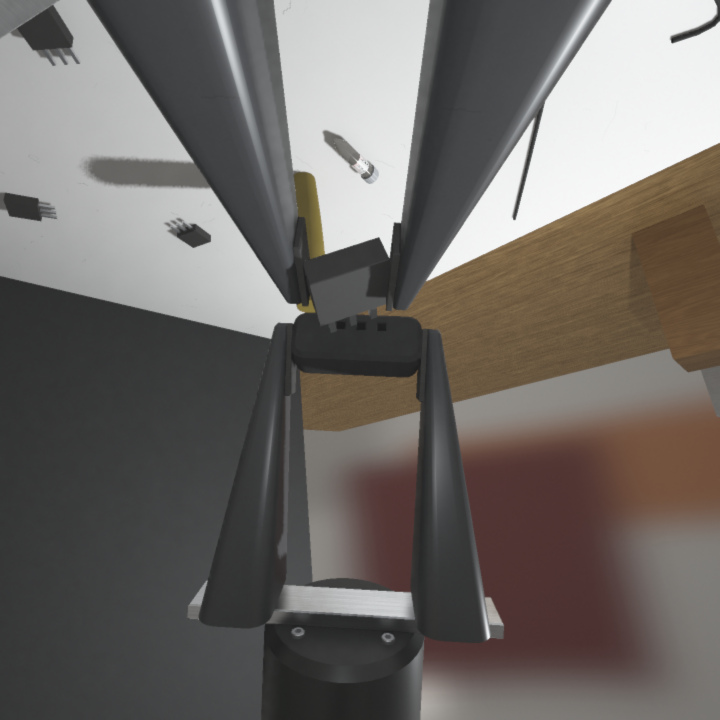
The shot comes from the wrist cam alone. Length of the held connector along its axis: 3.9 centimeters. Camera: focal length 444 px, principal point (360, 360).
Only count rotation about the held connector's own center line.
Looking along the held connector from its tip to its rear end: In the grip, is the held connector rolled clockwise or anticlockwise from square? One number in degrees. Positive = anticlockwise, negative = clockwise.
-23

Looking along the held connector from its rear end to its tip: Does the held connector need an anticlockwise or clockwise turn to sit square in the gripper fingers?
clockwise

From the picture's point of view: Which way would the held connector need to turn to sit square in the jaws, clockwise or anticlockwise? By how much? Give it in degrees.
clockwise, 23°
